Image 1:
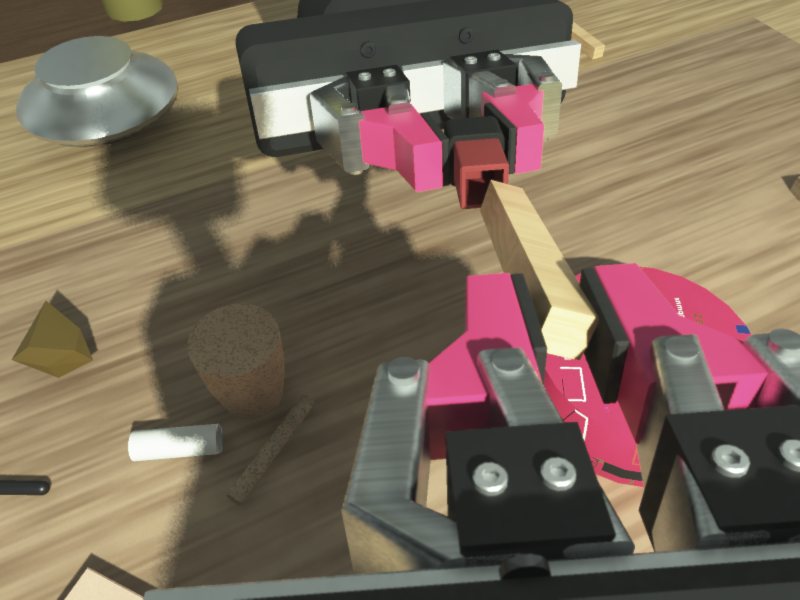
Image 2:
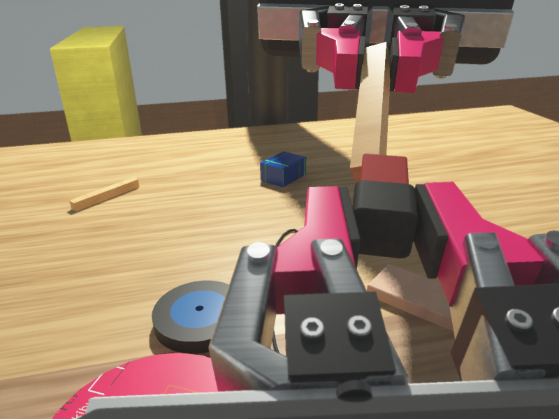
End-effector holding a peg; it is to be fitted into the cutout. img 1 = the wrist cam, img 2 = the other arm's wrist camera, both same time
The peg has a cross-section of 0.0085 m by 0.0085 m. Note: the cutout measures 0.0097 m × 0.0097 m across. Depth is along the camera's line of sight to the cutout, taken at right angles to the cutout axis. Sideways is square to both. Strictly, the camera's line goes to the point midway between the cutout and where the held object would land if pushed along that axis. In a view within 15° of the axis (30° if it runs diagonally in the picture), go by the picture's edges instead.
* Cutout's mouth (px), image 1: (484, 187)
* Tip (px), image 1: (500, 199)
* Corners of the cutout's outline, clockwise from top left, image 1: (465, 171), (503, 169), (502, 202), (465, 205)
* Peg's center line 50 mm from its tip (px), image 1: (543, 287)
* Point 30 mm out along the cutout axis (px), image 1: (504, 253)
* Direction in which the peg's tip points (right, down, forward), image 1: [-0.02, -0.47, 0.88]
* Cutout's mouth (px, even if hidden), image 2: (382, 172)
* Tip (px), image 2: (367, 175)
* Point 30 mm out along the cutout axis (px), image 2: (383, 122)
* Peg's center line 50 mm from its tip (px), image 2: (375, 79)
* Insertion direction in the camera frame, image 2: [-0.18, 0.63, -0.76]
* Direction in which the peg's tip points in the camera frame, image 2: [-0.18, 0.75, -0.63]
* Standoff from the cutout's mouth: 1.8 mm
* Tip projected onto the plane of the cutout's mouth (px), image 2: (367, 179)
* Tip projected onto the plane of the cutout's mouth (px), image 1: (499, 196)

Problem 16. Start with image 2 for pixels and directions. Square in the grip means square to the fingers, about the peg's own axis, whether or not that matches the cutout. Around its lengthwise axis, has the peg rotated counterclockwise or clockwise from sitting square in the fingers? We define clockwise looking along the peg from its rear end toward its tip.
Clockwise

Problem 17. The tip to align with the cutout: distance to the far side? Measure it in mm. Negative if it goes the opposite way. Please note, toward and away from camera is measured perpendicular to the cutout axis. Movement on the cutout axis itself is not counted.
-2.5

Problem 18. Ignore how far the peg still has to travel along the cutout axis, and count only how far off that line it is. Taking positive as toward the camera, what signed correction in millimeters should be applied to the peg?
+2.5 mm

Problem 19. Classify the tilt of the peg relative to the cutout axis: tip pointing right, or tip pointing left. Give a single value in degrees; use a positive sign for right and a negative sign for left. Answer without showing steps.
-1

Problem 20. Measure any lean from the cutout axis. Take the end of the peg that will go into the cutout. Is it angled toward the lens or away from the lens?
Away from the lens

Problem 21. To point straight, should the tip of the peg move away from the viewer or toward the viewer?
toward

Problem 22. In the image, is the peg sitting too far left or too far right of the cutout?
Left

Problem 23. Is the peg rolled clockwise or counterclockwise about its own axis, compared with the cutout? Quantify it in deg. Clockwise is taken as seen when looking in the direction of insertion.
Clockwise, 19°

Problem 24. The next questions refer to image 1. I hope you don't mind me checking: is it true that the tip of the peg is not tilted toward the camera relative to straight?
Yes

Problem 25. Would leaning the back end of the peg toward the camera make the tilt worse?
Yes
